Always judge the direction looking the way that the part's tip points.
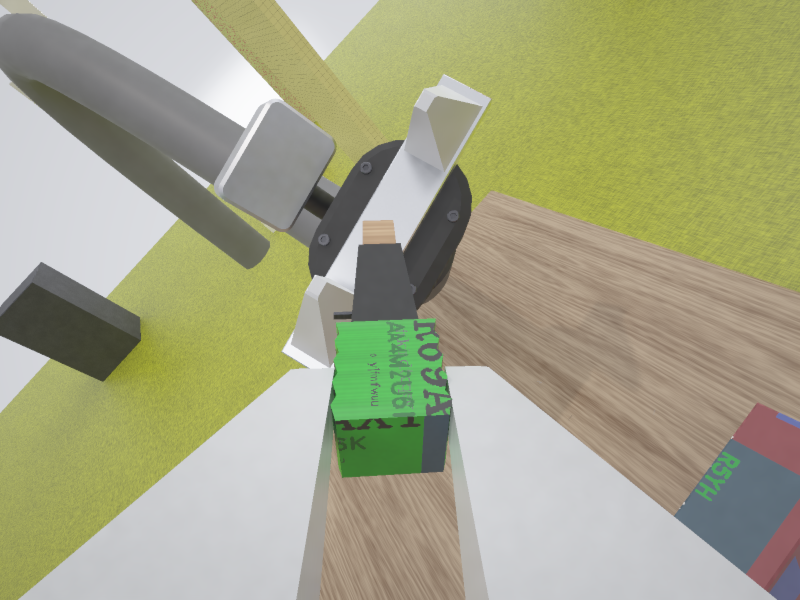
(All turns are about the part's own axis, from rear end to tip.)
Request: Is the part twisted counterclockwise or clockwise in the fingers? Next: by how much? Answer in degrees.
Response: 0°
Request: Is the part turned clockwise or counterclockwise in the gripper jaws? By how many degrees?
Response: 0°
